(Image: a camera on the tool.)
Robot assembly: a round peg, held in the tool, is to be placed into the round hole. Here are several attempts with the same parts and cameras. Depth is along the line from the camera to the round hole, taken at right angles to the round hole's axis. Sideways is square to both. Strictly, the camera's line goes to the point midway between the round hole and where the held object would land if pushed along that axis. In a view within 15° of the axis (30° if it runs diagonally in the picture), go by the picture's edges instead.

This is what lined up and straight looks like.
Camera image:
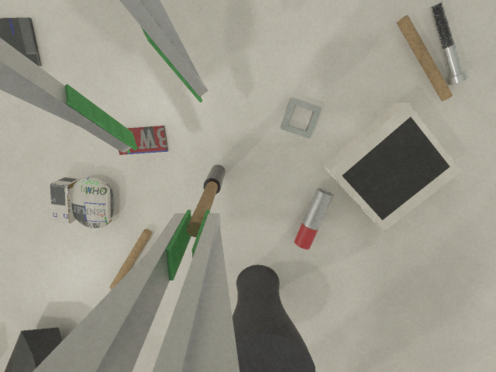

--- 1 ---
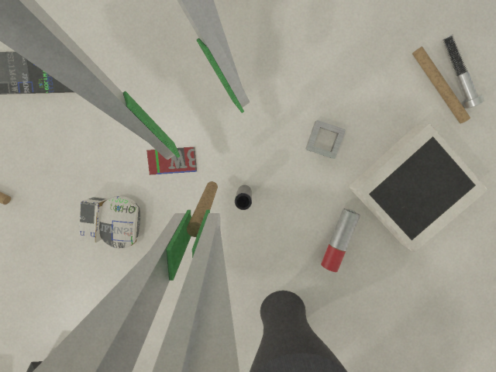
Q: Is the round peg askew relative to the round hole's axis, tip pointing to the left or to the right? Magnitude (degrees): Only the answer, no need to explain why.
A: 1° left

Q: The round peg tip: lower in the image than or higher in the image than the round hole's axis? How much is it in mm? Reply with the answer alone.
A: 10.4 mm higher

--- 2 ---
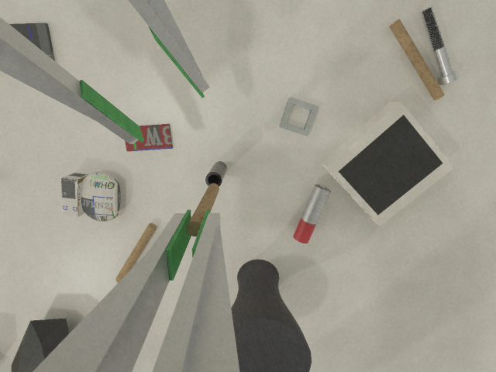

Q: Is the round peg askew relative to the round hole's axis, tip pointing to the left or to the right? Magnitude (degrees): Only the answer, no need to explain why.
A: 0°

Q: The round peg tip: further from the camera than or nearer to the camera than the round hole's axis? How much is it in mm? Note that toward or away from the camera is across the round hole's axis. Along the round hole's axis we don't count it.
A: 1.9 mm further
